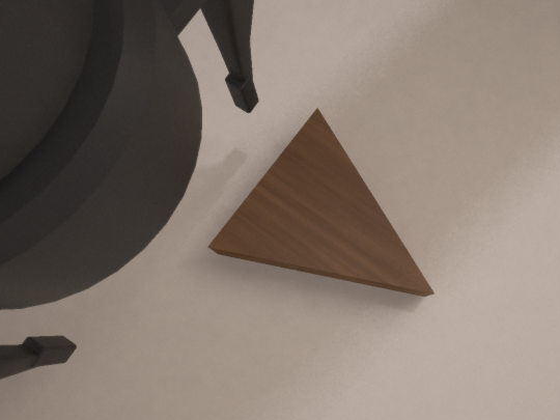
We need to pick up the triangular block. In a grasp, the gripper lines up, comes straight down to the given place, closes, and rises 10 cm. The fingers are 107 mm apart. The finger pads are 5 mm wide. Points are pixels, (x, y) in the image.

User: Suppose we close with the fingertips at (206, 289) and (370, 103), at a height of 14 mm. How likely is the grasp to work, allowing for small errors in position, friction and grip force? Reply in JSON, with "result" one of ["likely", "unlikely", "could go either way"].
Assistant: {"result": "likely"}
